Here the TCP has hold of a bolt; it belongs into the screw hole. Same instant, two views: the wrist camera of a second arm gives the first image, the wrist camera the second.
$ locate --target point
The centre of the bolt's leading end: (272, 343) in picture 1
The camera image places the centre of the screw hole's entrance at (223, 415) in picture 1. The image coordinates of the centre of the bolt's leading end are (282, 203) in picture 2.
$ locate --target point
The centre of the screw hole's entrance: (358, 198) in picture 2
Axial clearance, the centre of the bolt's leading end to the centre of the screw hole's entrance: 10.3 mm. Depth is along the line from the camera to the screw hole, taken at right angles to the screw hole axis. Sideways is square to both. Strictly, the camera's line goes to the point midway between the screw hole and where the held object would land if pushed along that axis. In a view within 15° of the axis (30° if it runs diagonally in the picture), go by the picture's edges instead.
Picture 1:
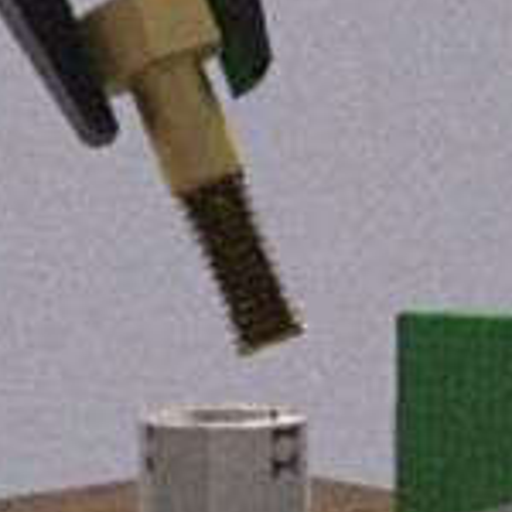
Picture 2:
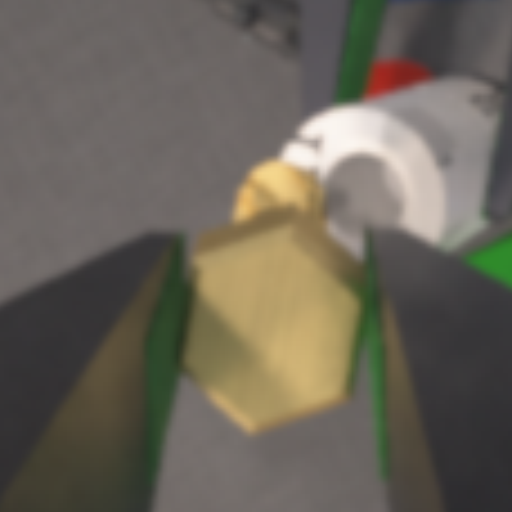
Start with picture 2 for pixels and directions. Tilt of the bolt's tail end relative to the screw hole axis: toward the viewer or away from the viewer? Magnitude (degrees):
Toward, 17°
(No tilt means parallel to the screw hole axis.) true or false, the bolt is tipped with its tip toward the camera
false
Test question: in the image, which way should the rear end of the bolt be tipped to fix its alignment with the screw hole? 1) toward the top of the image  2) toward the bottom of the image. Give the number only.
1
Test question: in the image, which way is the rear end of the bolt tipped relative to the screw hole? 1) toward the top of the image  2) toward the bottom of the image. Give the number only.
2
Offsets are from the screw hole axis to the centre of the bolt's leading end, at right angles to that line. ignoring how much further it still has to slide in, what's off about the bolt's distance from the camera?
it's too far
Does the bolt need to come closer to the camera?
Yes.
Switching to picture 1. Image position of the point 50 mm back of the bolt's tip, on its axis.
(146, 27)
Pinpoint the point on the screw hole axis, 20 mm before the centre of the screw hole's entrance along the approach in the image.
(221, 277)
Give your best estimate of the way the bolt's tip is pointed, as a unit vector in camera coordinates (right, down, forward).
[0.37, 0.93, -0.02]
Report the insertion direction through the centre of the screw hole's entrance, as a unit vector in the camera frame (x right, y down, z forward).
[0.01, 1.00, -0.02]
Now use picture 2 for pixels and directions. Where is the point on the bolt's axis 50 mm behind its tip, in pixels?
(272, 319)
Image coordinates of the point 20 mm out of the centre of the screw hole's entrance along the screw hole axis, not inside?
(307, 222)
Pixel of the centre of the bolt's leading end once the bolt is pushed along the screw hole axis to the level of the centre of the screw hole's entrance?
(309, 192)
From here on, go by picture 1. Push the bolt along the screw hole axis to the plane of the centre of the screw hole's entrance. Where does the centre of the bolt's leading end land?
(273, 414)
